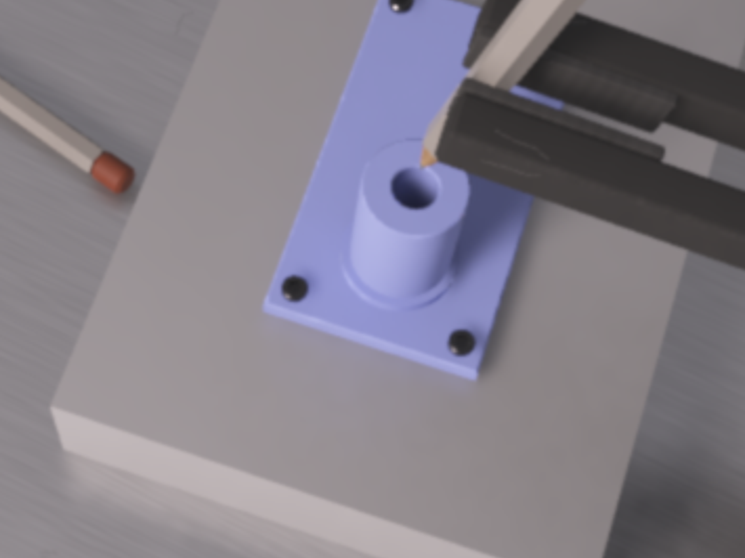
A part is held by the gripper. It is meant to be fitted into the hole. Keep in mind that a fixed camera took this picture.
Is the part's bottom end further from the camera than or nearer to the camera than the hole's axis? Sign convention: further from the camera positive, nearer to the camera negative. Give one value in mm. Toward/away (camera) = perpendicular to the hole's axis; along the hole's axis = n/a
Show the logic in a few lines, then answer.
Leading end at (421, 167), hole at (415, 187)
Gap along the axis ≈ 13.9 mm
Pushed straight in, it lands at (413, 199)
Its miss has a component of 12.0 px nearer to the camera
Scale that way ≈ 4.31 px/mm
Offset = 12.0 / 4.31 = 2.8 mm
=> -2.8

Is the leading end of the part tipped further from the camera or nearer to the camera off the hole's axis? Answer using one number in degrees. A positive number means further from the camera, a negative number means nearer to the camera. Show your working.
Leading end at (421, 167)
50 mm back along its center line: (498, 68)
If it were straight, that would be at (454, 29)
The difference has a component of 25.1 px nearer to the camera
At about 5.07 px/mm, that's 25.1 / 5.07 = 5.0 mm
Its top leans asin(5.0 / 50) = 6° that way, so its leading end points further from the camera
=> 6

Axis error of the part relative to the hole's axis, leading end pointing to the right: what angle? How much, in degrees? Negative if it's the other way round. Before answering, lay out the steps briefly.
Leading end at (421, 167)
50 mm back along its center line: (498, 68)
If it were straight, that would be at (454, 29)
The difference has a component of 52.5 px to the right
At about 5.94 px/mm, that's 52.5 / 5.94 = 8.8 mm
Its top leans asin(8.8 / 50) = 10° that way, so its leading end points to the left
=> -10
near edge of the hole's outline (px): (410, 207)
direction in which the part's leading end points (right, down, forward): [-0.15, 0.22, 0.96]
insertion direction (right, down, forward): [0.00, 0.36, 0.93]
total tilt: 12°
